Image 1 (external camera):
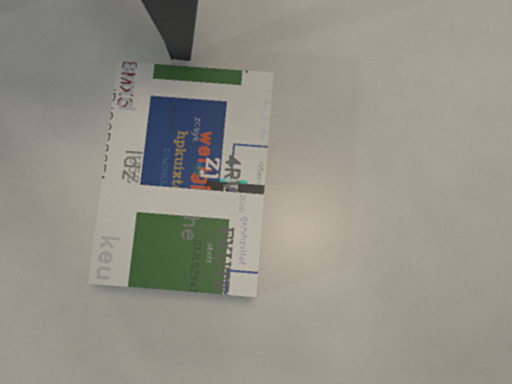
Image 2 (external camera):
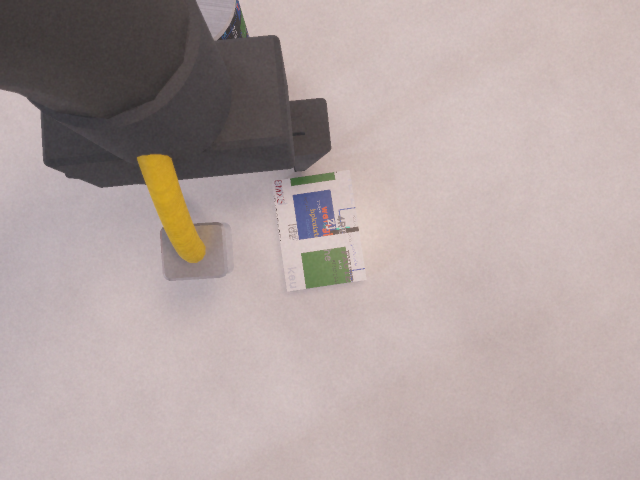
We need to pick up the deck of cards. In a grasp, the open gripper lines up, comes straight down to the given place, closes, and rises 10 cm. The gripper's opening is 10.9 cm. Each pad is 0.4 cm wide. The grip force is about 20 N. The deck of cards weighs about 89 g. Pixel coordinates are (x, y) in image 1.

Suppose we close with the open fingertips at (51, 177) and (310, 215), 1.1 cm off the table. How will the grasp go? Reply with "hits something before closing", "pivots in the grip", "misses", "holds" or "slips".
holds
